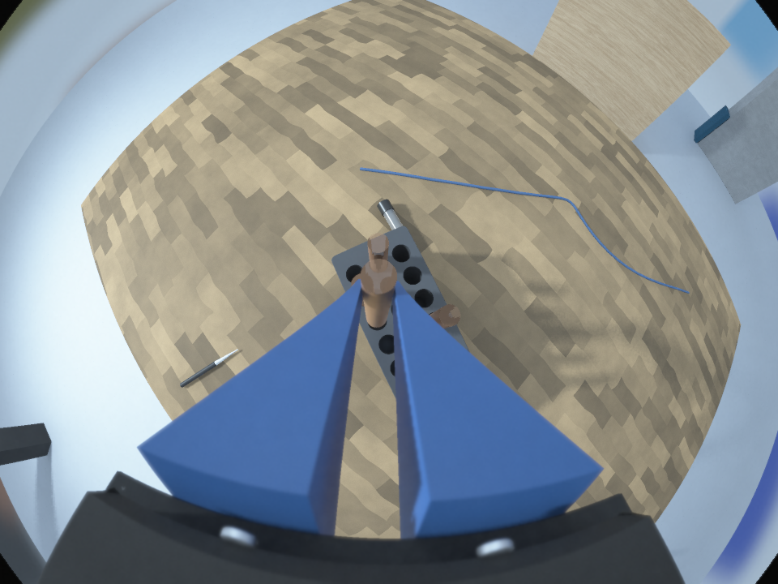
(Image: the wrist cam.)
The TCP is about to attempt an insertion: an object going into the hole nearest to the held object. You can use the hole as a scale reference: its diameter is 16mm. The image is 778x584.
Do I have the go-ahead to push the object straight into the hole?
No. Tilt the object's back end 5 degrees toward the bottom of the picture, pivoting on its lower end. Then guide it straight in.
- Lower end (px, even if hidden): (376, 317)
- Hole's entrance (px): (377, 320)
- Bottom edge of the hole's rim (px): (377, 330)
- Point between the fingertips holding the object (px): (378, 289)
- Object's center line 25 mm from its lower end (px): (376, 310)
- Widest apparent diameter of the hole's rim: 20 px
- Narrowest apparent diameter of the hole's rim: 20 px
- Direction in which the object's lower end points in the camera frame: [-0.05, 0.26, 0.96]
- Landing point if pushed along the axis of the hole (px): (377, 321)
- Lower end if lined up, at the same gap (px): (376, 316)
